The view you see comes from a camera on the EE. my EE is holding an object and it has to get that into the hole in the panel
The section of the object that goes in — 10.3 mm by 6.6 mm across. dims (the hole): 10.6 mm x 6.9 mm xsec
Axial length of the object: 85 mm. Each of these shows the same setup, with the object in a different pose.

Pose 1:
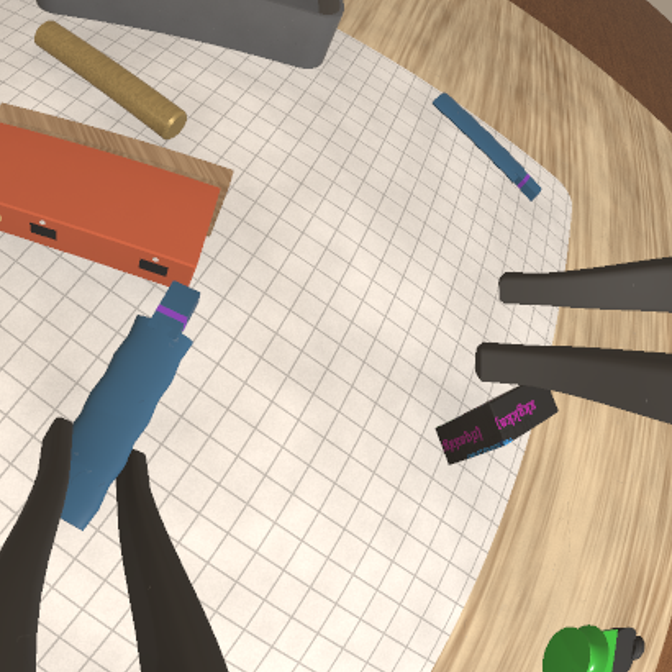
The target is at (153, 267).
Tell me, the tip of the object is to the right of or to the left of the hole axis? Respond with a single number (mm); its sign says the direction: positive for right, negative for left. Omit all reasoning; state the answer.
+13.6

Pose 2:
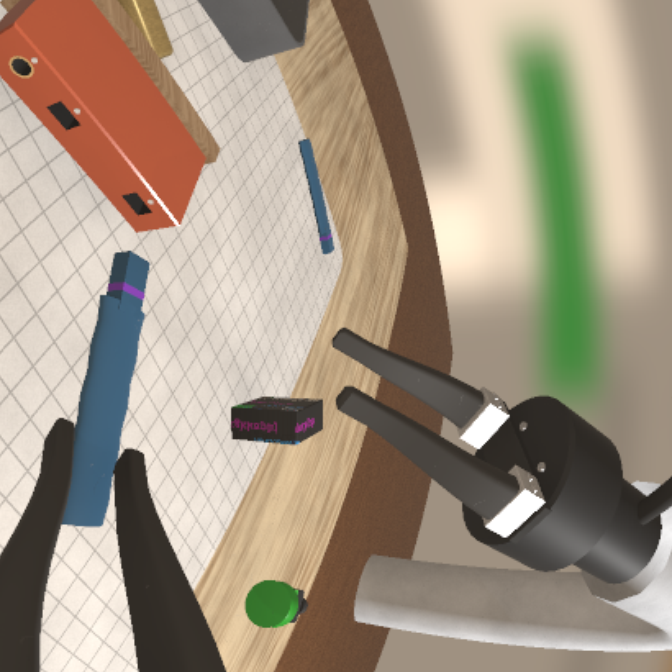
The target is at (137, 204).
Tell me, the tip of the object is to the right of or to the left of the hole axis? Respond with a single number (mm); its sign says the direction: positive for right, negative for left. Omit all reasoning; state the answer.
+6.0

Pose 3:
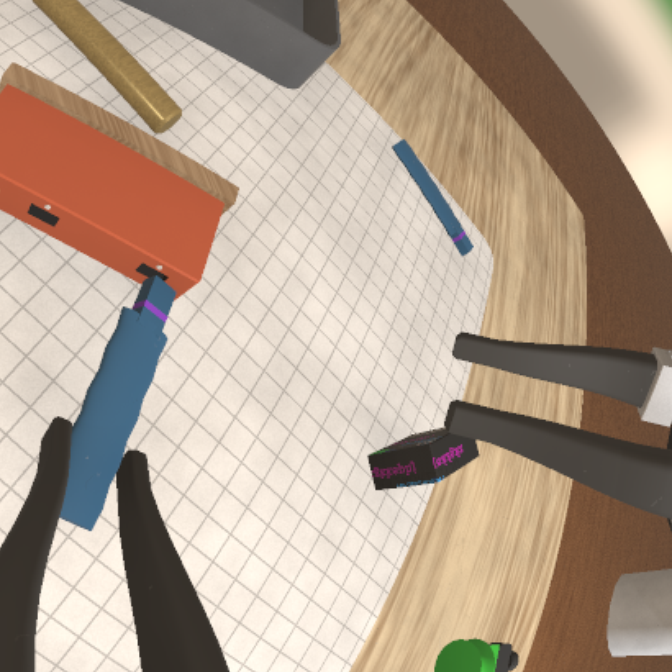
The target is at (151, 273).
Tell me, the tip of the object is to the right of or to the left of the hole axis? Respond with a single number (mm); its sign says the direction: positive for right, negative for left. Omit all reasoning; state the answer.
+4.2

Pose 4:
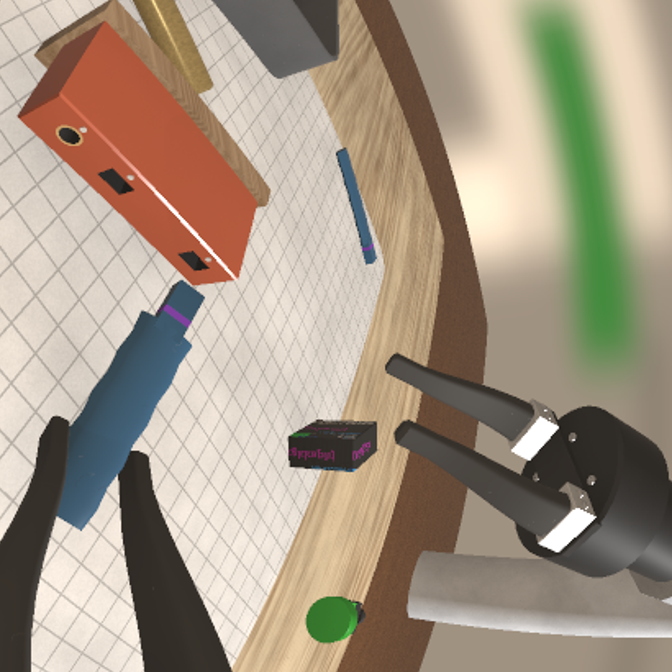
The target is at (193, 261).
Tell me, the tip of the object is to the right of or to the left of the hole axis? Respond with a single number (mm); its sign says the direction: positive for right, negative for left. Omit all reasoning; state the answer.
+1.6

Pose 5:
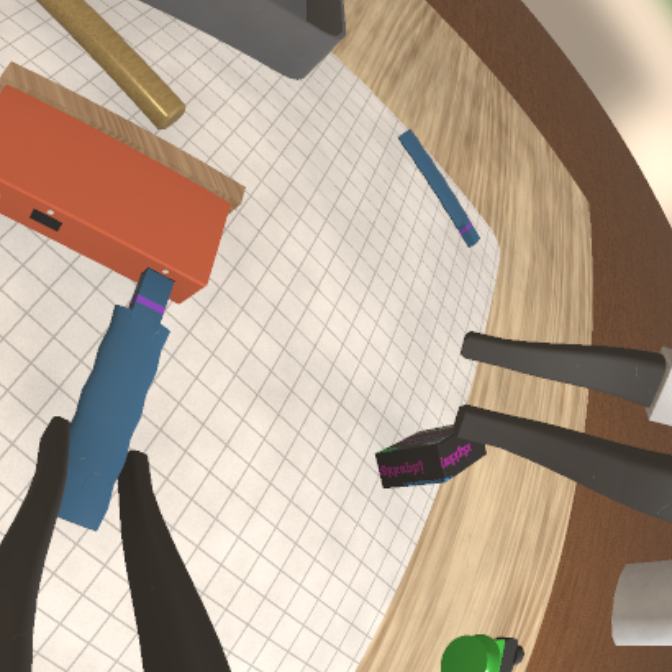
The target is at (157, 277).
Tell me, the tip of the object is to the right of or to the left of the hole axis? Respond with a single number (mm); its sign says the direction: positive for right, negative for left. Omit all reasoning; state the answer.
0.0

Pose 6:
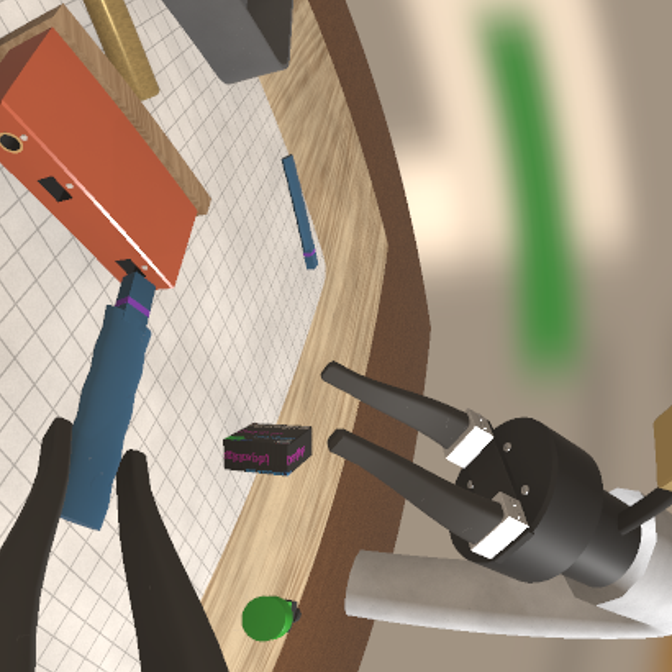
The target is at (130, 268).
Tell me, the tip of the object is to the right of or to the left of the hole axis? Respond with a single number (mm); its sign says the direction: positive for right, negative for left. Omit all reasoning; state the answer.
+4.4

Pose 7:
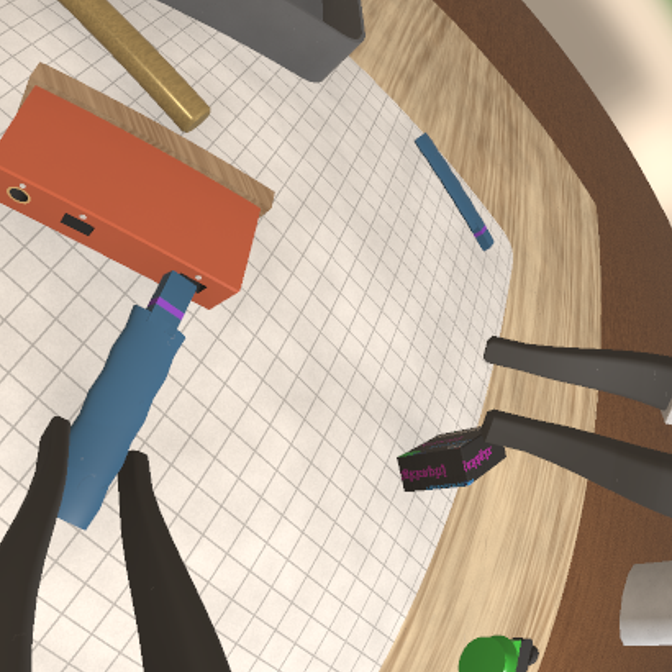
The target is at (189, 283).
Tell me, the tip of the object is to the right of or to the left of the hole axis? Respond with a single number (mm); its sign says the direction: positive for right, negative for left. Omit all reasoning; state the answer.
-3.2
